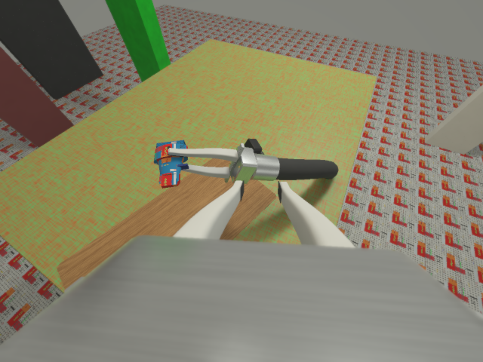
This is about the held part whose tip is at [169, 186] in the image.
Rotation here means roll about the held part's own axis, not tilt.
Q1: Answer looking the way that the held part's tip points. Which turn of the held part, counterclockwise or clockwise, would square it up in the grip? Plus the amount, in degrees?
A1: counterclockwise, 21 deg
